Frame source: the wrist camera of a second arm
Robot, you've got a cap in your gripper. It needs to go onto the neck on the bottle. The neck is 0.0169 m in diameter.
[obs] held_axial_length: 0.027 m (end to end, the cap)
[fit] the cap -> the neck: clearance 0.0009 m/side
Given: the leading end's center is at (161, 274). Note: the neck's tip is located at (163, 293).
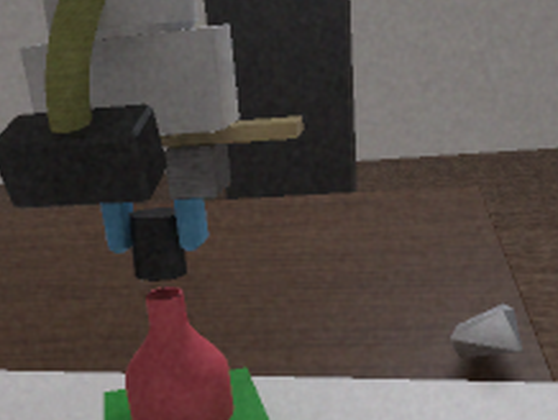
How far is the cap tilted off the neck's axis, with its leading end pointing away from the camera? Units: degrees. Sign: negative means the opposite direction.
-3
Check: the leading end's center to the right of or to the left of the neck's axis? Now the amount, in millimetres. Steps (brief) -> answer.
Leading end at (161, 274), neck at (163, 293)
Gap along the axis ≈ 8.9 mm
Pushed straight on, it lands at (164, 293)
Its miss has a component of 0.1 px to the right
Scale that way ≈ 2.28 px/mm
Offset = 0.1 / 2.28 = 0.0 mm
So: 0.0 mm
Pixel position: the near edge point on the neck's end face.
(165, 299)
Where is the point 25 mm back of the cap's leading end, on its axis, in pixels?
(155, 216)
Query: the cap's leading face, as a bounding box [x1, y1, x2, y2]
[134, 267, 187, 281]
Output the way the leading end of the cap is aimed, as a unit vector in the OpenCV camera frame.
[0.04, 0.93, 0.37]
